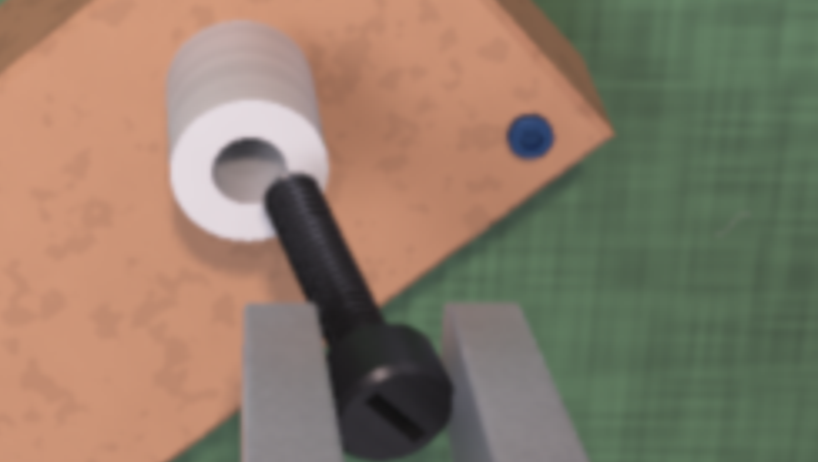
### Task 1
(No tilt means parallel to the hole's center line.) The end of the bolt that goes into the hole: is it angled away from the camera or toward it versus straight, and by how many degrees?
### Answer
Toward the camera, 13°
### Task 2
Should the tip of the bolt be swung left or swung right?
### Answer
It should be swung right.
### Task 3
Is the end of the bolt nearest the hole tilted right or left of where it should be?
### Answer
left
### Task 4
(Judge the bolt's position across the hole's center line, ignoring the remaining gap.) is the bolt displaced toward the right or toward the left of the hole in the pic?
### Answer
toward the right
